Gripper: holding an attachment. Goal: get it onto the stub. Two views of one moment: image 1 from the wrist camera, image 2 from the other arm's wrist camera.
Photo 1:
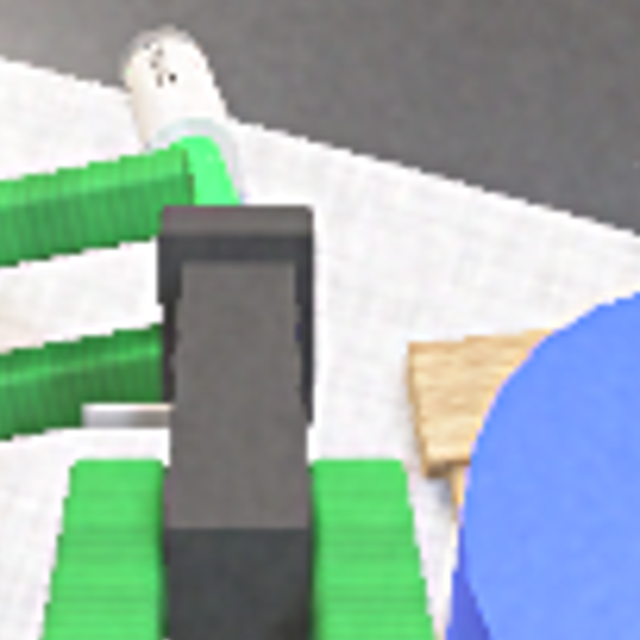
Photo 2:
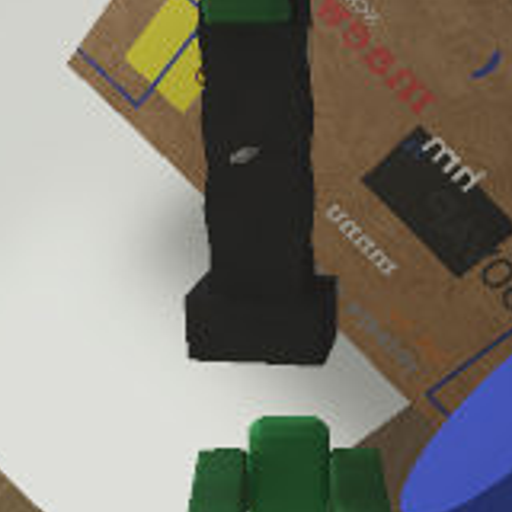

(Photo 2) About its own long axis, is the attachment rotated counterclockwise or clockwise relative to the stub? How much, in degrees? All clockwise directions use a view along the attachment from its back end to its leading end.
Clockwise, 11 deg
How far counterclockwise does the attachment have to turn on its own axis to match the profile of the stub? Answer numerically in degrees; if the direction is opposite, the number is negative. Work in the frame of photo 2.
11
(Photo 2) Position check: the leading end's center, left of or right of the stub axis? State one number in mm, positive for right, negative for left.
-4.2
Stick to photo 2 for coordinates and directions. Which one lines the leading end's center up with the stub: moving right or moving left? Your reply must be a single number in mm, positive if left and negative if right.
-4.2
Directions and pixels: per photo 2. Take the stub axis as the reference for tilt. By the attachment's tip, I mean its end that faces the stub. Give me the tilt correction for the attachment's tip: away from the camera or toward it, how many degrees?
Toward the camera, 6°
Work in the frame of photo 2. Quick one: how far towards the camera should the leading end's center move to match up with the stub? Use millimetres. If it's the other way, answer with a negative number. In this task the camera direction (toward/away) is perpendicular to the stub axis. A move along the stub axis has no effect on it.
-0.1
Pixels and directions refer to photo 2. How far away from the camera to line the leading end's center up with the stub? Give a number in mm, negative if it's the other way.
0.1
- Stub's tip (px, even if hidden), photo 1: (233, 294)
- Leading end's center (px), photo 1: (237, 299)
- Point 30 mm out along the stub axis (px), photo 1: (259, 377)
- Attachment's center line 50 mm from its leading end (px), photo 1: (237, 470)
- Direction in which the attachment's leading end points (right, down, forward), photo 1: [0.05, -0.41, 0.91]
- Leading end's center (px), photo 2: (264, 346)
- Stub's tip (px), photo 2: (288, 420)
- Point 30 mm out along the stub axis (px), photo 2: (286, 258)
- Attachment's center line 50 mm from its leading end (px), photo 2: (257, 67)
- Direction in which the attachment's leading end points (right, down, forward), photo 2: [0.03, 0.91, 0.41]
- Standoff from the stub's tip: 13.9 mm
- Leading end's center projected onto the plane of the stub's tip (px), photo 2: (265, 420)
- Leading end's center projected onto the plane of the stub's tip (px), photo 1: (226, 264)
